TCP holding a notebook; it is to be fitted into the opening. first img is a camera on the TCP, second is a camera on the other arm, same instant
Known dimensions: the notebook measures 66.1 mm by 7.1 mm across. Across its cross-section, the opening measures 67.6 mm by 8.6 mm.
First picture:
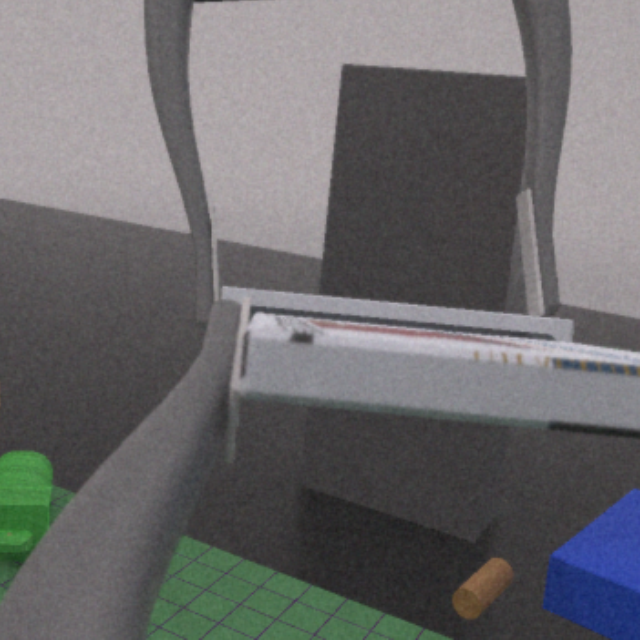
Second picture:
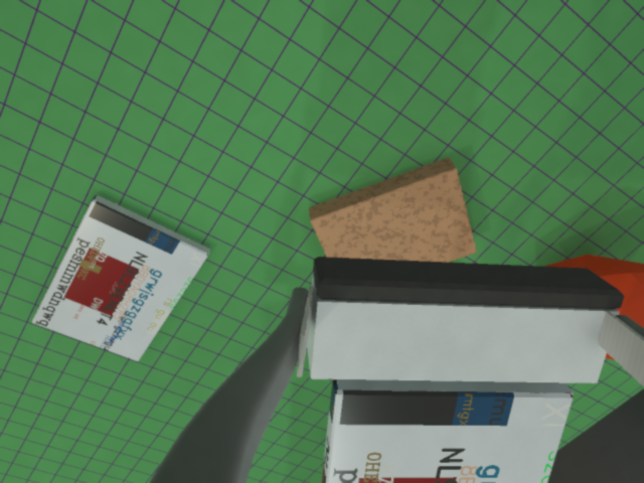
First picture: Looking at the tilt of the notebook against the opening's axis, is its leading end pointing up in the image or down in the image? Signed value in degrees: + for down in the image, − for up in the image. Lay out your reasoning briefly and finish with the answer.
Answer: Leading end at (413, 345)
50 mm back along its center line: (468, 362)
If it were straight, that would be at (469, 362)
The difference has a component of 0.3 px up in the image
At about 6.78 px/mm, that's 0.3 / 6.78 = 0.0 mm
Its rear end leans asin(0.0 / 50) = 0° that way
Final answer: 0
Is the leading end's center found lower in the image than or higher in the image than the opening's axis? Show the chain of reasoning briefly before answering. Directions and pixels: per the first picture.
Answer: Leading end at (413, 345), opening at (394, 339)
Gap along the axis ≈ 7.0 mm
Pushed straight in, it lands at (408, 343)
Its miss has a component of 3.8 px down in the image
Scale that way ≈ 4.79 px/mm
Offset = 3.8 / 4.79 = 0.8 mm
Final answer: Lower
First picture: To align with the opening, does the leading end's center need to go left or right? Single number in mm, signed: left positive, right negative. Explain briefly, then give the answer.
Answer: Leading end at (413, 345), opening at (394, 339)
Gap along the axis ≈ 7.0 mm
Pushed straight in, it lands at (408, 343)
Its miss has a component of 14.4 px right
Scale that way ≈ 4.77 px/mm
Offset = 14.4 / 4.77 = 3.0 mm
Final answer: 3.0
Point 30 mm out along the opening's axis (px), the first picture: (418, 347)
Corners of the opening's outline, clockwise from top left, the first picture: (236, 303), (556, 334), (554, 376), (232, 344)
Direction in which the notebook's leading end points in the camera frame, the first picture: [0.03, 0.10, 0.99]
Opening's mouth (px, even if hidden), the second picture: (448, 364)
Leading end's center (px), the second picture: (454, 385)
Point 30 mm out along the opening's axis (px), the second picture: (430, 454)
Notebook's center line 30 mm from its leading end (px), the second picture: (436, 472)
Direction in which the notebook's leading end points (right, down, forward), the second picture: [0.08, -0.94, -0.34]
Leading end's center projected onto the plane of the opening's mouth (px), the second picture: (459, 363)
